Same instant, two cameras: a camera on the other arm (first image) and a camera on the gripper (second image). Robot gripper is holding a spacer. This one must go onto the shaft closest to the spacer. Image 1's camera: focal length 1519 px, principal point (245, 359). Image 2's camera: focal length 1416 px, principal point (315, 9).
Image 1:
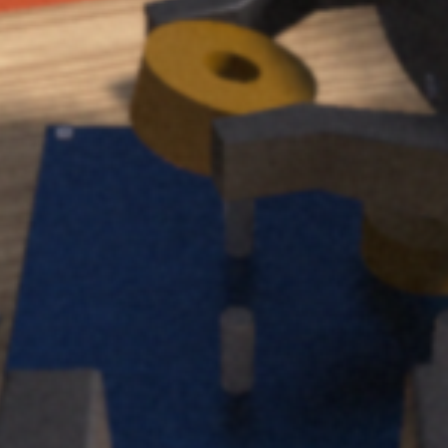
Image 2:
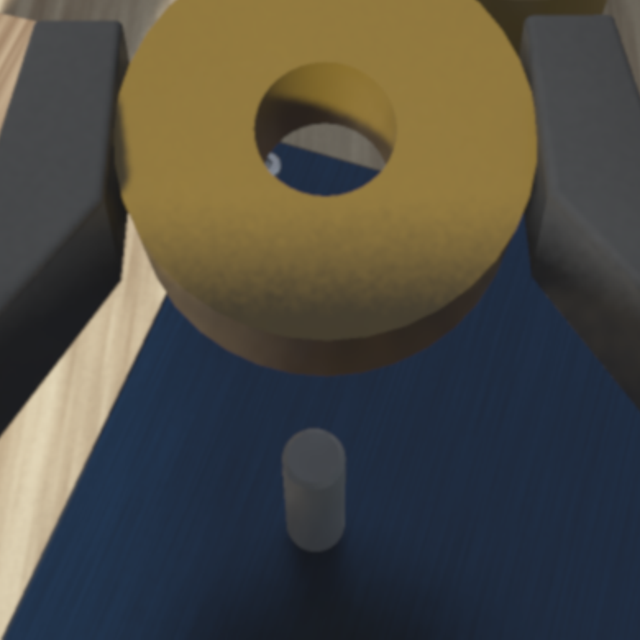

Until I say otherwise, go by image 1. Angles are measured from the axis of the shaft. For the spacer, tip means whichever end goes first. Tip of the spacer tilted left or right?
Left

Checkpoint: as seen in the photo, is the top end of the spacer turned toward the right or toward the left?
right

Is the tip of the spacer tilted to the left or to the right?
The tip is tilted to the left.

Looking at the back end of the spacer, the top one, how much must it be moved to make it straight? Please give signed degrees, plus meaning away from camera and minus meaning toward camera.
-5°

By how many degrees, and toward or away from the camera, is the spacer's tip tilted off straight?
5 degrees, toward the camera.

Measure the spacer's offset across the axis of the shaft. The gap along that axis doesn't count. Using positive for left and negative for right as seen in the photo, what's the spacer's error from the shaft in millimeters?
+4.5 mm

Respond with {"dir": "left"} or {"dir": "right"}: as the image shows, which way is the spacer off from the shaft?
{"dir": "left"}

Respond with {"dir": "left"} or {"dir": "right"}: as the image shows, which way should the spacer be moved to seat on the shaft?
{"dir": "right"}
